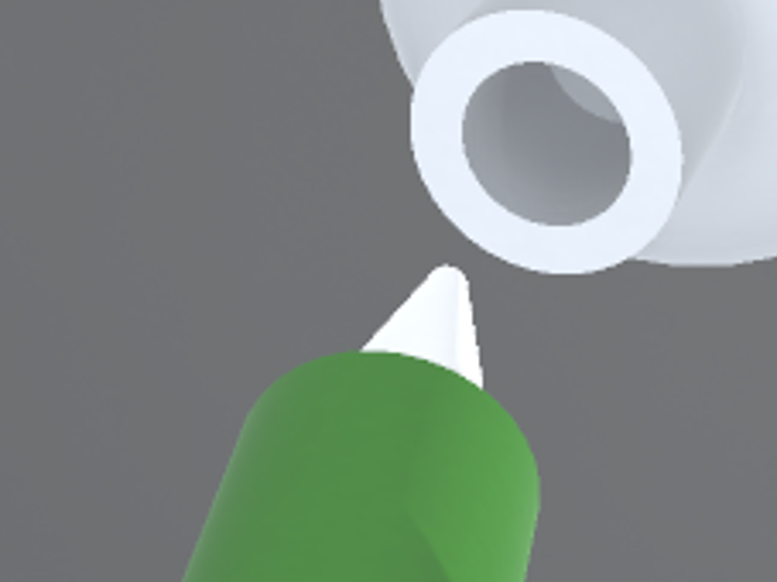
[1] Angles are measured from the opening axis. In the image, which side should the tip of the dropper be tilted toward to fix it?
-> Right
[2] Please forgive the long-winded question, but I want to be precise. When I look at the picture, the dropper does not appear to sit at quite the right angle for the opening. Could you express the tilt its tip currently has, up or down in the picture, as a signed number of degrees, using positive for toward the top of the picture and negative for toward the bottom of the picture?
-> +5.1°
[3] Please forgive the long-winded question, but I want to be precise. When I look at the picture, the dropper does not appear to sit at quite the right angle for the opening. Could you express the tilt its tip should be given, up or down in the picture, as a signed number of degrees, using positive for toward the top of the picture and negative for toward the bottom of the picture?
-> -5.1°
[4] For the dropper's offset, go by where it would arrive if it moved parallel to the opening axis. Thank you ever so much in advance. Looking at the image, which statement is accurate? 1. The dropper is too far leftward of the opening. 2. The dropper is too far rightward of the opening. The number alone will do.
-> 1
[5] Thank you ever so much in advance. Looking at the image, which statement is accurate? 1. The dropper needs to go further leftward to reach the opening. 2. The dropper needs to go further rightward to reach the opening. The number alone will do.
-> 2
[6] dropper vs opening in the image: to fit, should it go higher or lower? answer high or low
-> high
